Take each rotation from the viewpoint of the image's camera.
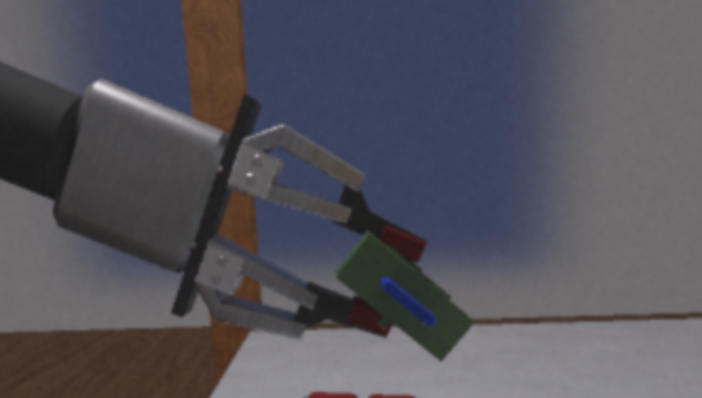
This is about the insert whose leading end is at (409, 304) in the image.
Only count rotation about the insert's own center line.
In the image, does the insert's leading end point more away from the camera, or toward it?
toward
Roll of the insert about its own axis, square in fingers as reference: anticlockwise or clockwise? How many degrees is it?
17° clockwise
